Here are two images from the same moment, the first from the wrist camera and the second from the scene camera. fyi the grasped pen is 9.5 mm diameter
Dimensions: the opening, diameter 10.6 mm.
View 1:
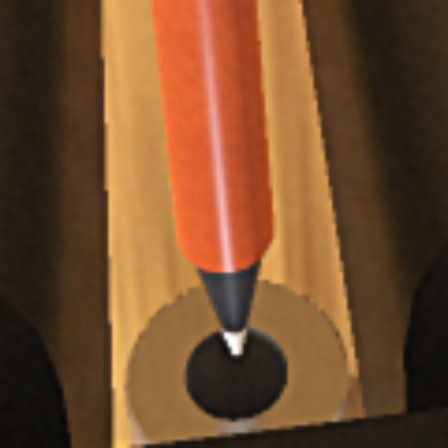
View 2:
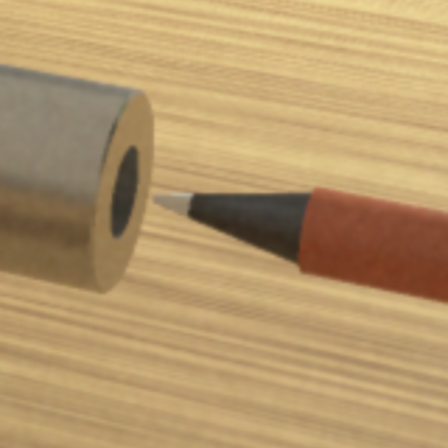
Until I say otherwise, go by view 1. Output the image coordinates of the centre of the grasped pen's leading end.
[237, 350]
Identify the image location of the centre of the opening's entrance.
[236, 372]
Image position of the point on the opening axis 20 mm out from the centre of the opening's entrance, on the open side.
[224, 234]
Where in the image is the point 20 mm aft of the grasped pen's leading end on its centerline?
[223, 210]
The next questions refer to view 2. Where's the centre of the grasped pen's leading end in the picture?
[153, 198]
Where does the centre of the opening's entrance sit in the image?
[124, 192]
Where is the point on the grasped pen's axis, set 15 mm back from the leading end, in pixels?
[288, 225]
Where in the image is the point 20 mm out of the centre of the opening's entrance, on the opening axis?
[304, 228]
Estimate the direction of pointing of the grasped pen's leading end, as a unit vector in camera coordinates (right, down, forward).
[-0.91, -0.15, 0.39]
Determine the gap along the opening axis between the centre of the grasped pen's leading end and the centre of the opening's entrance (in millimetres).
3.3 mm
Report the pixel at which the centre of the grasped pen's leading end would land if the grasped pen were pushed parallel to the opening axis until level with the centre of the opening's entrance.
[124, 192]
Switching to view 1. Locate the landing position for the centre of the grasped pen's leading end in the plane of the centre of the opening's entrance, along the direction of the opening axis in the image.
[238, 372]
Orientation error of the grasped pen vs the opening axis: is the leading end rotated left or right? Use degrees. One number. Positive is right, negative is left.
0
